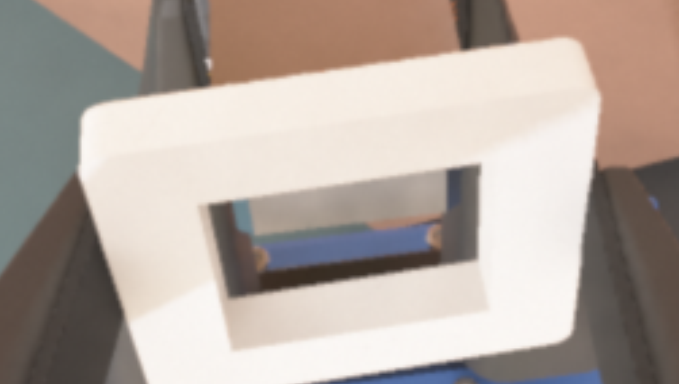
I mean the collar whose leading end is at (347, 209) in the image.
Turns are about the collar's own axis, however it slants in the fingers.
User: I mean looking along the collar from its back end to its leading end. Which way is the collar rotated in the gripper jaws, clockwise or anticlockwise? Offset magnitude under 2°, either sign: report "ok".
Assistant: ok
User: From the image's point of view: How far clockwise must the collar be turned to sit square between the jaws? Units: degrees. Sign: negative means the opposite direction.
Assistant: 0
